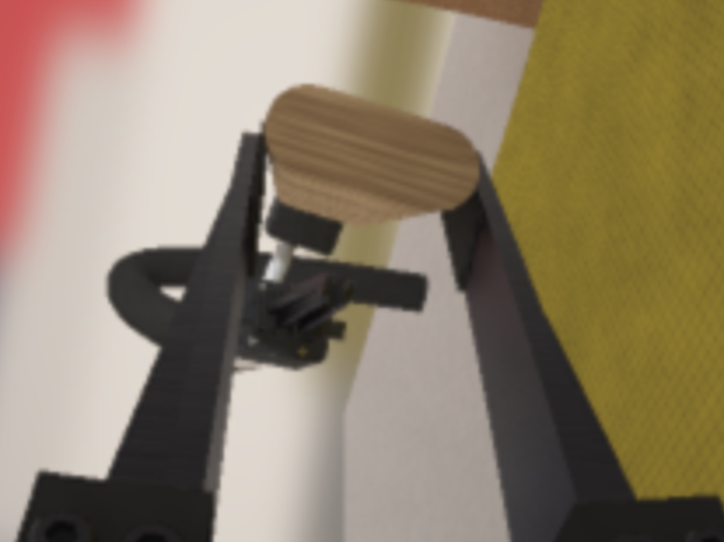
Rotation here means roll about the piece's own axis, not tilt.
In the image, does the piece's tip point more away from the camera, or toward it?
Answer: Away
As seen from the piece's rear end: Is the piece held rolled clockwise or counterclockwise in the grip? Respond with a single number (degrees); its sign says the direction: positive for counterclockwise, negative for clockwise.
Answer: -13
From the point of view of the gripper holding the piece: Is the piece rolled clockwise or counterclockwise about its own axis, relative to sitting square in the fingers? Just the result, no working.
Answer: Clockwise
